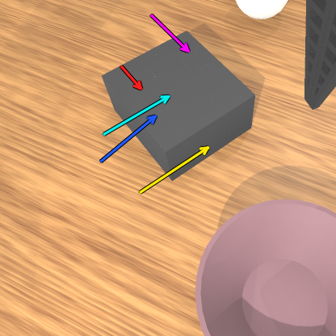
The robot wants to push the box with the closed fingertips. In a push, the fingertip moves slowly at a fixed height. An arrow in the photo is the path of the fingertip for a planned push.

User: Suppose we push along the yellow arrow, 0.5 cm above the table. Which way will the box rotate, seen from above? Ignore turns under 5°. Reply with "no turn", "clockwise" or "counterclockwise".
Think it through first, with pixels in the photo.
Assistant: The push goes from (140, 192) to (207, 147).
In the photo, it goes mostly right.
The center of mass is at (179, 103). Projected to the push's height, it's at (181, 115).
The push's line passes below the center of mass.
Pushing right, below the center of mass, turns it counterclockwise.
Answer: counterclockwise
